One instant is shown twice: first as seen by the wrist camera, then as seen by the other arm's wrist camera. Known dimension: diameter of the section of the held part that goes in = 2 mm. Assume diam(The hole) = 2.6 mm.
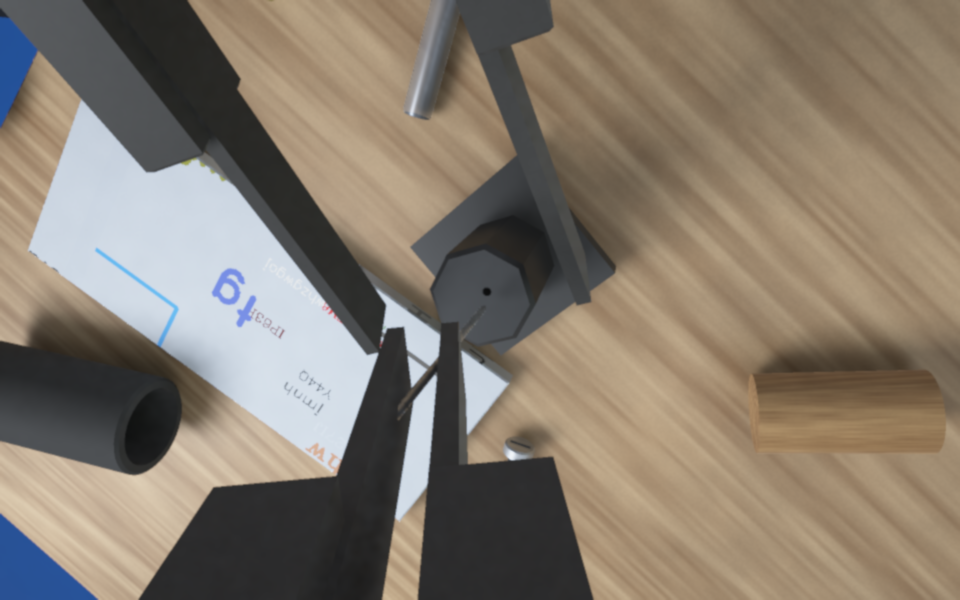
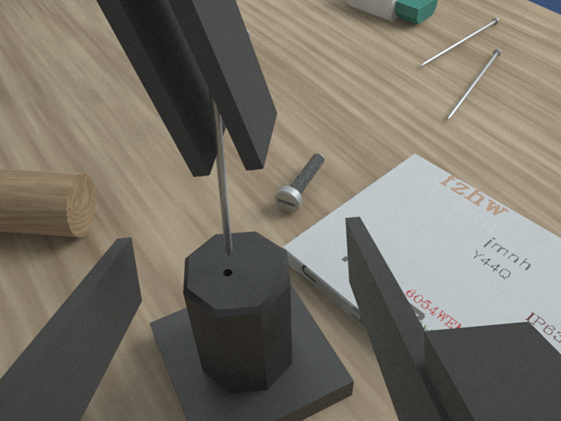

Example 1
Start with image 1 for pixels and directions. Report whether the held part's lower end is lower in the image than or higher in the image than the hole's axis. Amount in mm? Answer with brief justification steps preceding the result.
Tip at (485, 306), hole at (486, 291)
Gap along the axis ≈ 3.2 mm
Pushed straight in, it lands at (487, 302)
Its miss has a component of 10.5 px down in the image
Scale that way ≈ 3.46 px/mm
Offset = 10.5 / 3.46 = 3.0 mm
=> 3.0 mm lower

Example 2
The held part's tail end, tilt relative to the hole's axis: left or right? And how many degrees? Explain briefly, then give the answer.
Tip at (485, 306)
50 mm back along its center line: (422, 382)
If it were straight, that would be at (430, 383)
The difference has a component of 8.4 px left
At about 4.74 px/mm, that's 8.4 / 4.74 = 1.8 mm
Its tail end leans asin(1.8 / 50) = 2° that way, so its tip points right
=> 2° left

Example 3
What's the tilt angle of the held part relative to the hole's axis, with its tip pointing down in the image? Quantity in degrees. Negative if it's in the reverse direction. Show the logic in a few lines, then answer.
Tip at (485, 306)
50 mm back along its center line: (422, 382)
If it were straight, that would be at (430, 383)
The difference has a component of 0.1 px up in the image
At about 4.49 px/mm, that's 0.1 / 4.49 = 0.0 mm
Its tail end leans asin(0.0 / 50) = 0° that way
=> 0

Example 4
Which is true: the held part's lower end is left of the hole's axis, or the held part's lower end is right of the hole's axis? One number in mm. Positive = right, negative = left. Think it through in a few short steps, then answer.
Tip at (485, 306), hole at (486, 291)
Gap along the axis ≈ 3.2 mm
Pushed straight in, it lands at (487, 302)
Its miss has a component of 1.0 px right
Scale that way ≈ 3.56 px/mm
Offset = 1.0 / 3.56 = 0.3 mm
=> 0.3
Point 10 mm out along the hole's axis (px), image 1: (478, 303)
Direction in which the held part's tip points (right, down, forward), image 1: [0.27, -0.31, 0.91]
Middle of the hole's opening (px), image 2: (227, 272)
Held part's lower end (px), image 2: (229, 256)
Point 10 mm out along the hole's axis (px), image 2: (223, 248)
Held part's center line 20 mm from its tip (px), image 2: (224, 202)
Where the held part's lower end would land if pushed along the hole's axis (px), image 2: (230, 263)

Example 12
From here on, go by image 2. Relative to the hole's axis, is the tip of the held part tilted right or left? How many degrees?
2° left

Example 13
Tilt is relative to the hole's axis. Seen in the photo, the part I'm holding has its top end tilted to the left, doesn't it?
No
